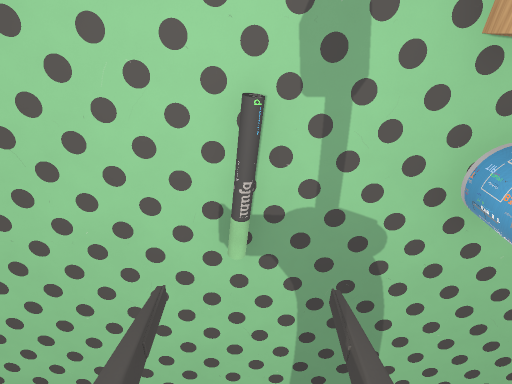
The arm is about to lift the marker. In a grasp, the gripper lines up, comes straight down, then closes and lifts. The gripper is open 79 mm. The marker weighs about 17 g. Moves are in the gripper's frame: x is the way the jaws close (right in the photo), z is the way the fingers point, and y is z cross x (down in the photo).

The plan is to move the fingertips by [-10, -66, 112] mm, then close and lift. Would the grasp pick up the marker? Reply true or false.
true

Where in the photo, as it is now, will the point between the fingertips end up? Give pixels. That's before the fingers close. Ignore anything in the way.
[239, 104]
